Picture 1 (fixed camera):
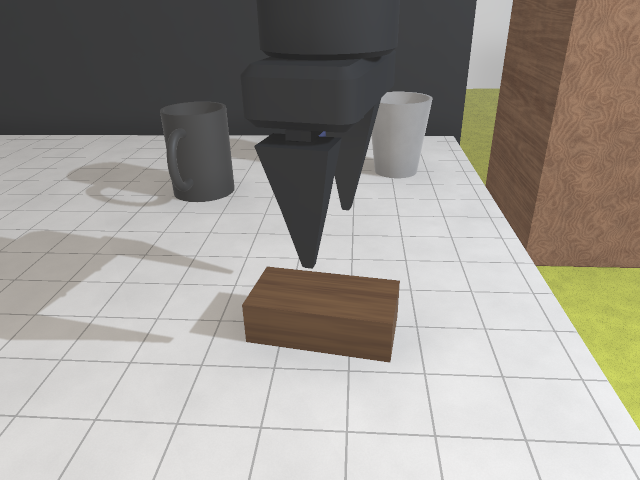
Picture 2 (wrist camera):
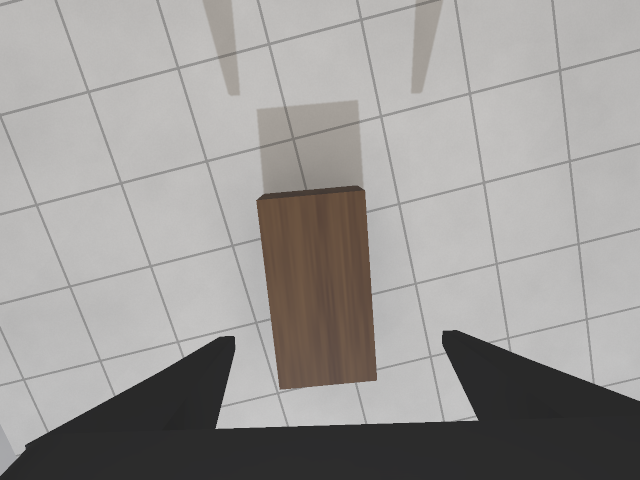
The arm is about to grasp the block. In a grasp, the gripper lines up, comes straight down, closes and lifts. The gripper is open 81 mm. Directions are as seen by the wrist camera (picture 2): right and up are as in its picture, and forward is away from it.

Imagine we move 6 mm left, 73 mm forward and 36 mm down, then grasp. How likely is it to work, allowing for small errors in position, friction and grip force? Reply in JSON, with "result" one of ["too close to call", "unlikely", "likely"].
{"result": "too close to call"}

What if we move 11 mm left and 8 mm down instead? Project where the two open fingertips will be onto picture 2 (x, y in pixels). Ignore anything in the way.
(206, 362) and (413, 357)

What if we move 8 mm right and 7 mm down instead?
(255, 359) and (461, 353)
